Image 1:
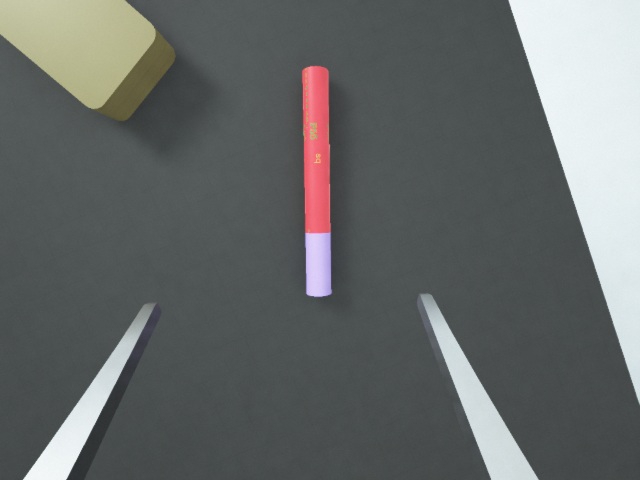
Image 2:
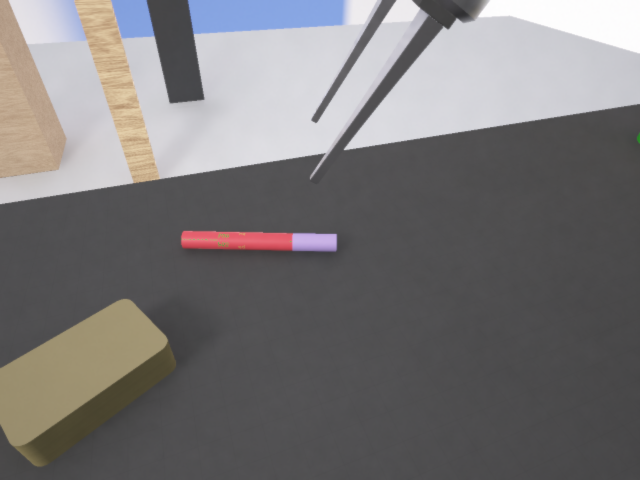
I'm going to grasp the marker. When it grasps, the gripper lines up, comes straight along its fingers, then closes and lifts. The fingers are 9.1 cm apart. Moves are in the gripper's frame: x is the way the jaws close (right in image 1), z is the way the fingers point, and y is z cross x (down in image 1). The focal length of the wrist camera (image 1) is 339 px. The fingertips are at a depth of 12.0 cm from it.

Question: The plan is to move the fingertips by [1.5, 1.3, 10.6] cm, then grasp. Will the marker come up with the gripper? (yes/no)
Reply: yes
